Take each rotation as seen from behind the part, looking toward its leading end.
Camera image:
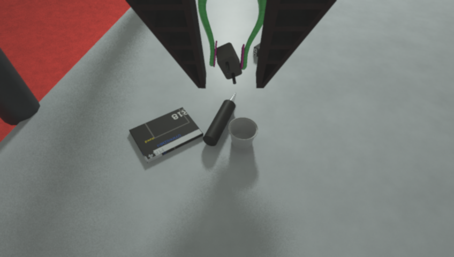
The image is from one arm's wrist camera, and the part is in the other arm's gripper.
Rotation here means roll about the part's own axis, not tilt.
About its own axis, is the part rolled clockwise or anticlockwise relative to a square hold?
clockwise
